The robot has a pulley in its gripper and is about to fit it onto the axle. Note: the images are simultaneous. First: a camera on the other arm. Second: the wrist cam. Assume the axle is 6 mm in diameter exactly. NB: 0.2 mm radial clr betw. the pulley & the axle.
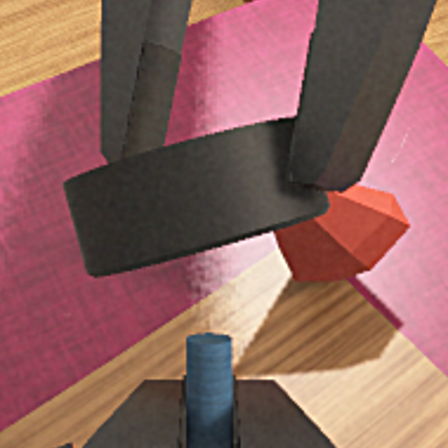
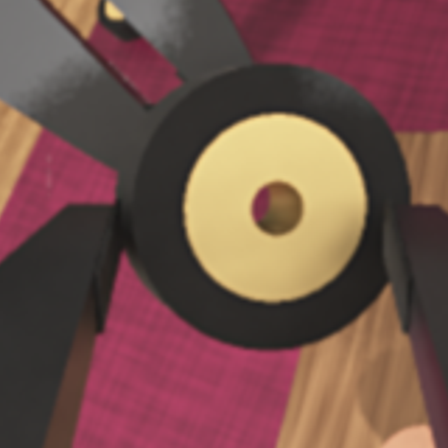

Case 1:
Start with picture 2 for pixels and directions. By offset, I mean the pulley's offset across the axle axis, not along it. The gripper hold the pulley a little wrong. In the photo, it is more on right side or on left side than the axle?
Right side
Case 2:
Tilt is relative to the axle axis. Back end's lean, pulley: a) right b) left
a
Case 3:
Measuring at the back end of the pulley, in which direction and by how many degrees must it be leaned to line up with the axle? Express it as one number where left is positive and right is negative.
+16°
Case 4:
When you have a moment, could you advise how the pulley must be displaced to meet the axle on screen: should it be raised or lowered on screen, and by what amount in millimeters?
Raised, 4.1 mm
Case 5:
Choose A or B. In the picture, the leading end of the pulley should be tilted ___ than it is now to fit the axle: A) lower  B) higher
B
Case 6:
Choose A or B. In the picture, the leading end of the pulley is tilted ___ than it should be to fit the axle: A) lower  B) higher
A
